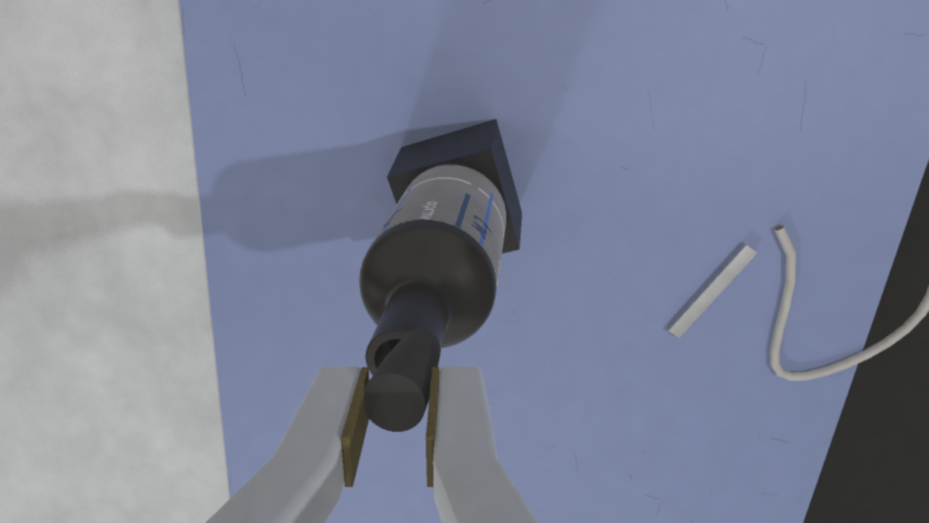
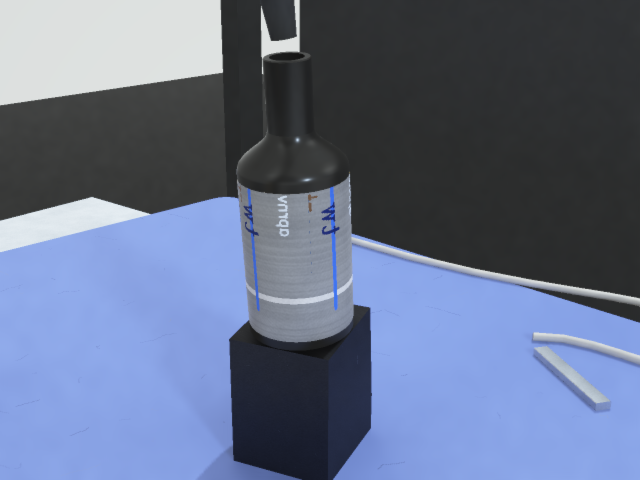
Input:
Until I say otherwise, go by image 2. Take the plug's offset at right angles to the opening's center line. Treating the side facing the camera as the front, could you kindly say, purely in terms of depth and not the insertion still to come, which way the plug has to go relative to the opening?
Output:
Toward the front
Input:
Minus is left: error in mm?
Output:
-1 mm
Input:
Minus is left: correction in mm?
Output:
1 mm
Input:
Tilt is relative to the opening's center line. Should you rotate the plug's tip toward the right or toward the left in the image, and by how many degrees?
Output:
Toward the left, 7°
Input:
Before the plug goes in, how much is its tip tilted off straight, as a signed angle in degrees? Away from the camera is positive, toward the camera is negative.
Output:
-4°
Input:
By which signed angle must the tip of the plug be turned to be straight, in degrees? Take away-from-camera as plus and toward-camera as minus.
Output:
+4°
